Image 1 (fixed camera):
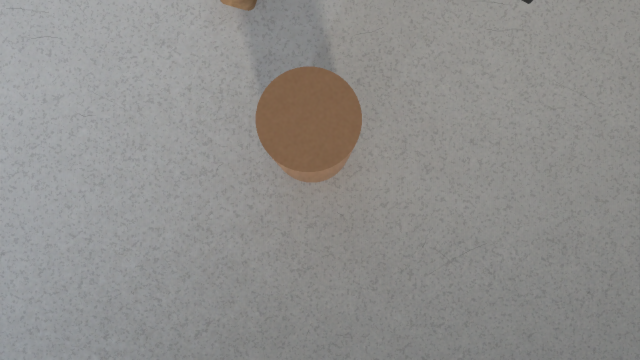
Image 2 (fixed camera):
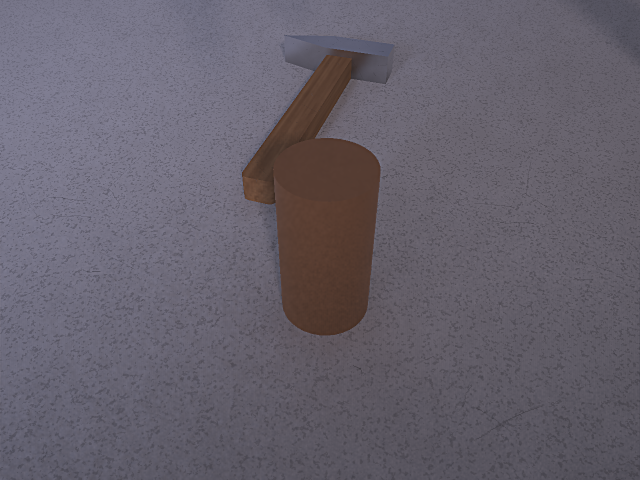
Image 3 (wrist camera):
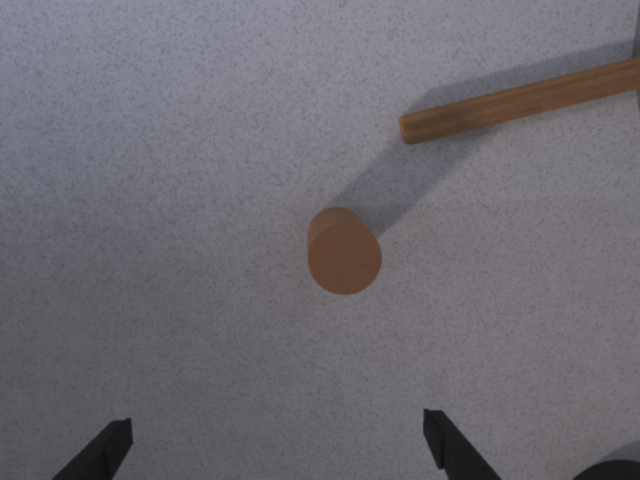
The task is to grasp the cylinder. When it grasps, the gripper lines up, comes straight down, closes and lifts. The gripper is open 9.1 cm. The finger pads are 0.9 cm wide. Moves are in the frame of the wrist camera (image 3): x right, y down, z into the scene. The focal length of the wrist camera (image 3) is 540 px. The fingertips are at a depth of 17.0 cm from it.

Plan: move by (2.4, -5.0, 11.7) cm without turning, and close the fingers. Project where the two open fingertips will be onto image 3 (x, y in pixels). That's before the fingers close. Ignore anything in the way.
(254, 257) and (426, 253)

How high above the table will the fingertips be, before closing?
6.8 cm

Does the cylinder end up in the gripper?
Yes.

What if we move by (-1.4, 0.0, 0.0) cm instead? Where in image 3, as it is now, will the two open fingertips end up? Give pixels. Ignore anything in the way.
(87, 430) and (378, 420)

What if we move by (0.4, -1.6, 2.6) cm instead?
(167, 361) and (419, 354)

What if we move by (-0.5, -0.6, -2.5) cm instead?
(80, 440) and (421, 429)

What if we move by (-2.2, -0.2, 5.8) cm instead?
(129, 376) and (346, 370)

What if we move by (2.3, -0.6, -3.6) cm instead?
(174, 457) and (541, 444)

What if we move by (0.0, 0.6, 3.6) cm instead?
(167, 413) and (405, 405)
